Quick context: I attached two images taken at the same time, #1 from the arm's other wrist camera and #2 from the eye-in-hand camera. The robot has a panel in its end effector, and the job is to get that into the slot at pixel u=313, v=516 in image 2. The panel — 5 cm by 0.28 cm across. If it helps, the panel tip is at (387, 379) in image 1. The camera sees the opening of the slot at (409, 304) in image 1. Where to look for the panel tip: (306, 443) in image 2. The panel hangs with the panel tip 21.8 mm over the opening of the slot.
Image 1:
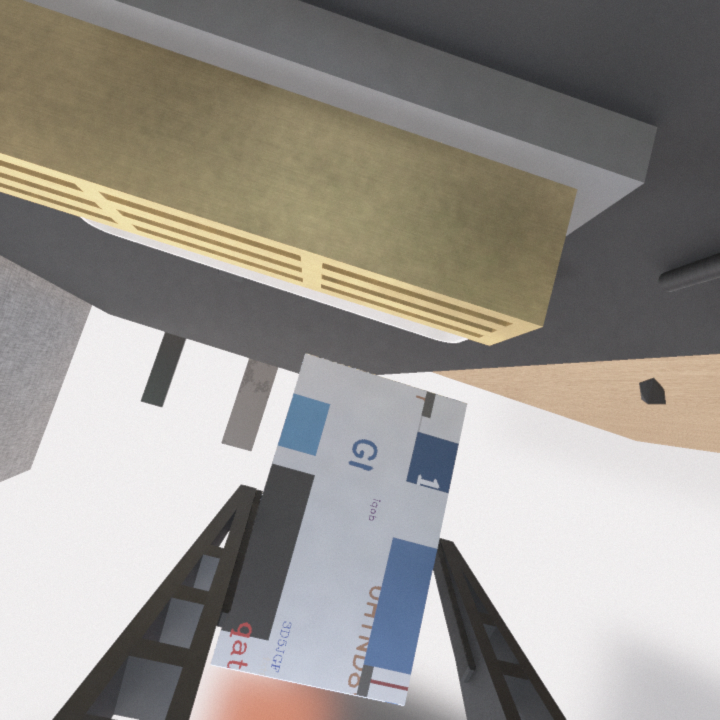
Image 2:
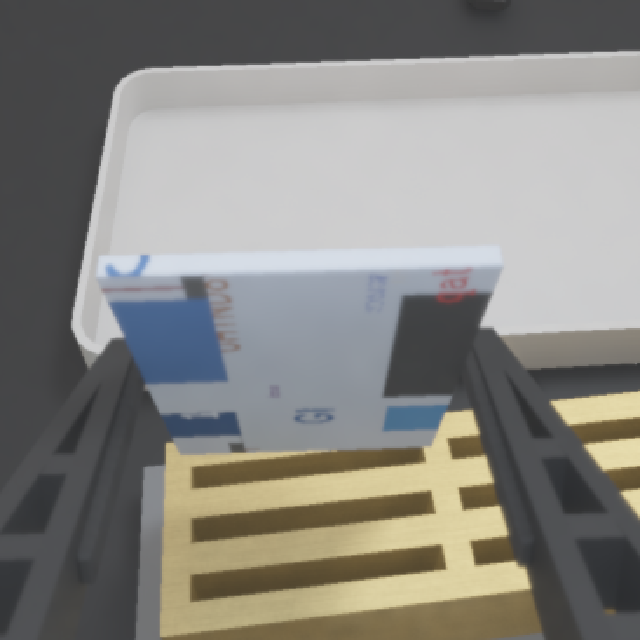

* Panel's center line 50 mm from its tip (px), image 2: (303, 351)
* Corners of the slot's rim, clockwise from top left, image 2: (190, 518), (431, 489), (436, 513), (190, 543)
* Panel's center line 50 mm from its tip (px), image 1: (342, 556)

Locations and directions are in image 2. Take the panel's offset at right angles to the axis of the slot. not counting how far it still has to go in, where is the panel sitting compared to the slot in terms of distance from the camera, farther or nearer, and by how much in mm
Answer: farther, 6.1 mm

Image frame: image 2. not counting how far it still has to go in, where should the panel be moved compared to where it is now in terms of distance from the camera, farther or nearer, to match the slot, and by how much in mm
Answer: nearer, 6.1 mm

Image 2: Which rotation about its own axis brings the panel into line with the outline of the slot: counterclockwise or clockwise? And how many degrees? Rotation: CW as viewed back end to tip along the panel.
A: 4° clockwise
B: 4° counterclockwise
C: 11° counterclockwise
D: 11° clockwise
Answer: B

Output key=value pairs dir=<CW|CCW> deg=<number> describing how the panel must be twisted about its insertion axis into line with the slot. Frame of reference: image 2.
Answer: dir=CCW deg=4
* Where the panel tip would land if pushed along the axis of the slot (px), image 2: (307, 486)
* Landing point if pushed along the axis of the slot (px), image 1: (407, 309)
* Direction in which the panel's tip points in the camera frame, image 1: [0.26, -0.93, 0.25]
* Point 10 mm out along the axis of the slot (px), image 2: (313, 498)
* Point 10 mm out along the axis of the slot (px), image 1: (399, 337)

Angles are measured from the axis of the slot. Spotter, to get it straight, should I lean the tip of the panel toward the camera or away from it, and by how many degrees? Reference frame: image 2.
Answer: Toward the camera, 8°

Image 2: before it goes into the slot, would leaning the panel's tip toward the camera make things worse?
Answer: no
